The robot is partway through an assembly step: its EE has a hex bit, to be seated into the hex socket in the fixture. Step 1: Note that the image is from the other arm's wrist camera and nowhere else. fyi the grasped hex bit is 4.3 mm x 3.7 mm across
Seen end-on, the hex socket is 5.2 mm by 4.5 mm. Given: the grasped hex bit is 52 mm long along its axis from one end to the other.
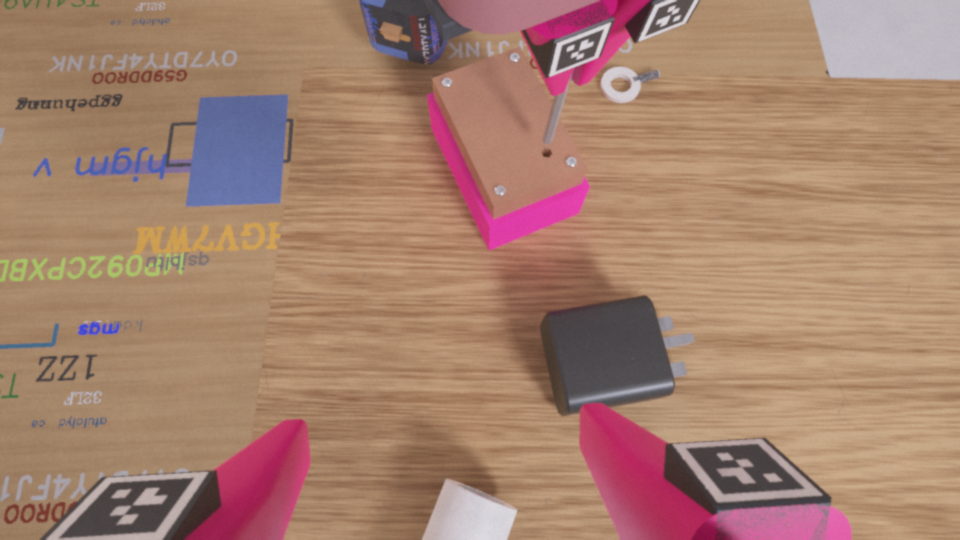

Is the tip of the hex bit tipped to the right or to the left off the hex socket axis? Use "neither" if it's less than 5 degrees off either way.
neither
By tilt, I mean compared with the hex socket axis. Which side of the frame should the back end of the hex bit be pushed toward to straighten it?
Left
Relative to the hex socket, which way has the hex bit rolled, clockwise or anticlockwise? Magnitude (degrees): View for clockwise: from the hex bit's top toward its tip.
Unclear from this view: probably between 21 degrees clockwise and 7 degrees anticlockwise. I'd look again from closer, or from another side.
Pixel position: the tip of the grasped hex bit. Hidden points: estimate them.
(547, 140)
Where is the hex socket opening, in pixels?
(546, 152)
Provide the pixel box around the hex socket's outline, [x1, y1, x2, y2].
[541, 148, 552, 157]
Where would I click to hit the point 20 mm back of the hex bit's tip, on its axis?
(554, 114)
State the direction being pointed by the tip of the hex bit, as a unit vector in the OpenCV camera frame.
[-0.04, 0.30, 0.95]
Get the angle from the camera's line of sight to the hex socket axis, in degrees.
30
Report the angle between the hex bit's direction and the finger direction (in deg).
6
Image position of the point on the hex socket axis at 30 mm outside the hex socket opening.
(555, 115)
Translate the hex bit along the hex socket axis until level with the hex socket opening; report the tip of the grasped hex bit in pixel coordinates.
(544, 153)
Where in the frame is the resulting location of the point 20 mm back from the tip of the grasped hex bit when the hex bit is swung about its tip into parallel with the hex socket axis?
(552, 114)
